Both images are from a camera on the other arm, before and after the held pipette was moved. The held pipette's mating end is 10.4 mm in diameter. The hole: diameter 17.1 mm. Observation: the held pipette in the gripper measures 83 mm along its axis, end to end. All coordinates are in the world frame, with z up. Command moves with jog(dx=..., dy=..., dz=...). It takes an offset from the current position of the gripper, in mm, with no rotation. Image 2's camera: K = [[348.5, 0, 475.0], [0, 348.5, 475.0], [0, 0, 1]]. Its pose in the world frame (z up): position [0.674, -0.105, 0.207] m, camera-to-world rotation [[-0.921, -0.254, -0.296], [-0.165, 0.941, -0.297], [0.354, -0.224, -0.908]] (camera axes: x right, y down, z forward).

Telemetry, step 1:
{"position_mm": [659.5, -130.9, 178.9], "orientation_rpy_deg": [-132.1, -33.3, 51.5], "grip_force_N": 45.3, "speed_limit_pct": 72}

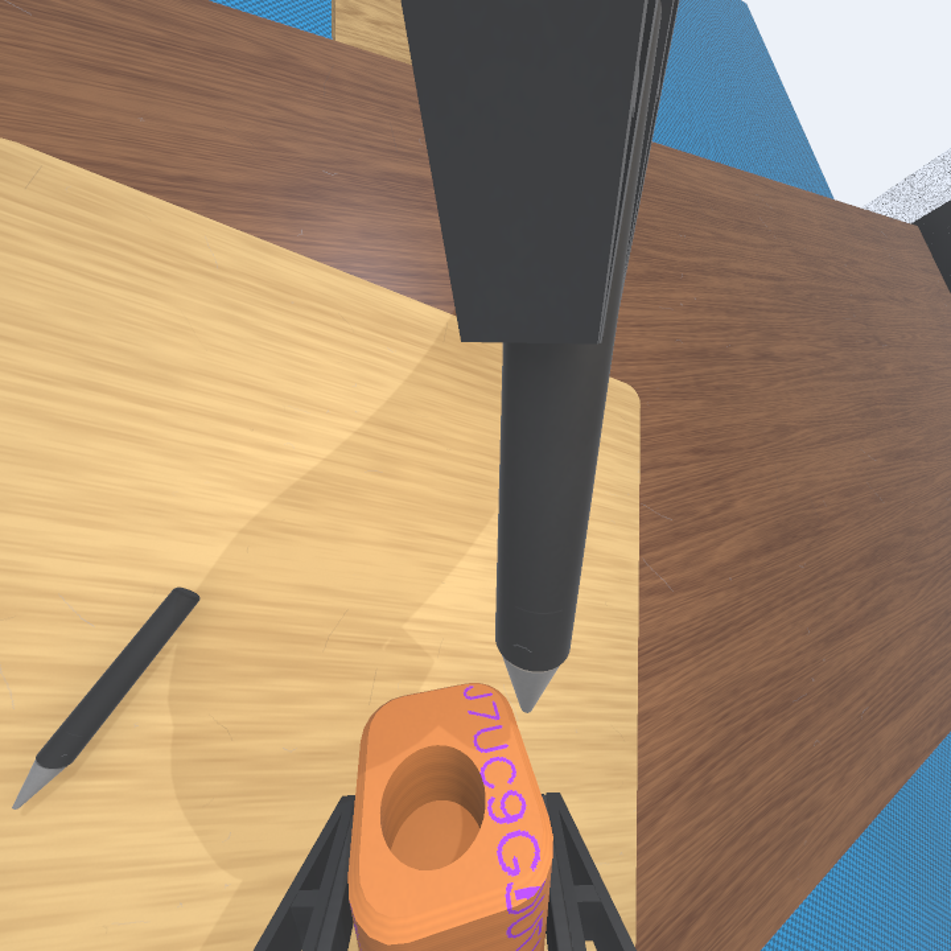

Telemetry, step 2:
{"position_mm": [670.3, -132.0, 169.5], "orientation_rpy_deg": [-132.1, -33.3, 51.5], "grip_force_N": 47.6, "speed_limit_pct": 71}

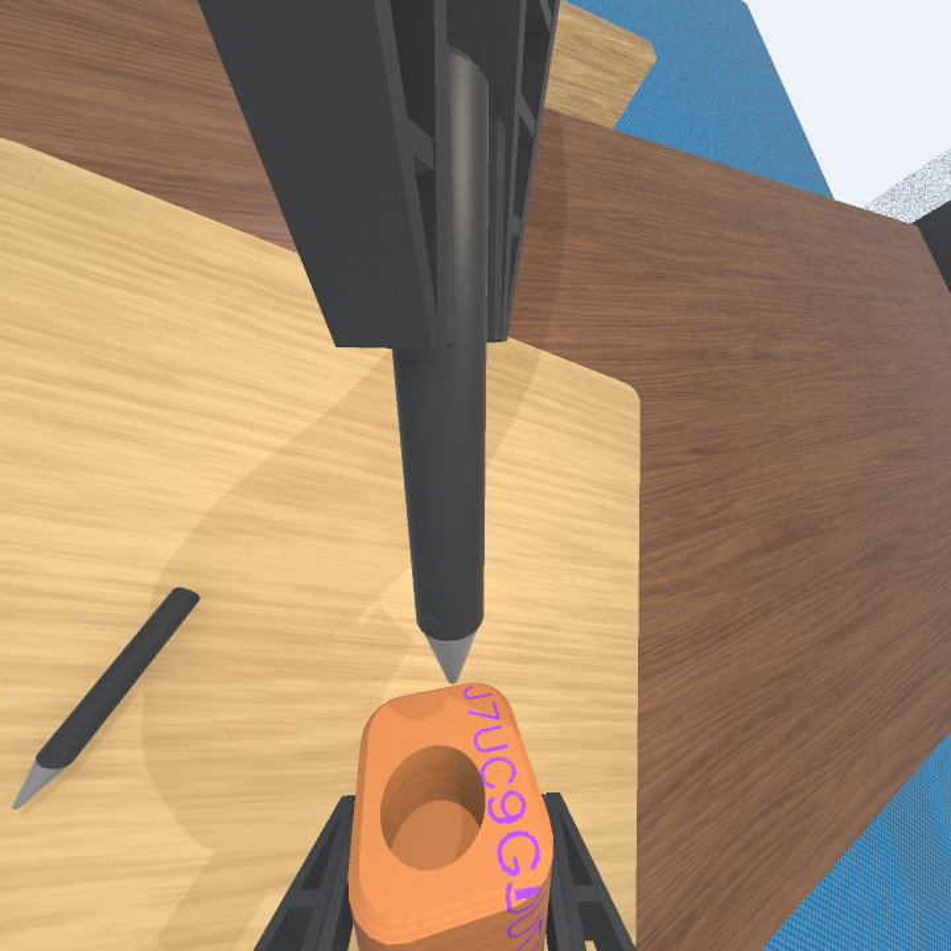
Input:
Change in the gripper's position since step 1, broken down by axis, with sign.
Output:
[10.8, -1.1, -9.4]
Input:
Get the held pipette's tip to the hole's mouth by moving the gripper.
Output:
jog(dx=1.2, dy=16.8, dz=3.7)
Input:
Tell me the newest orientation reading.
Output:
[-132.1, -33.3, 51.5]
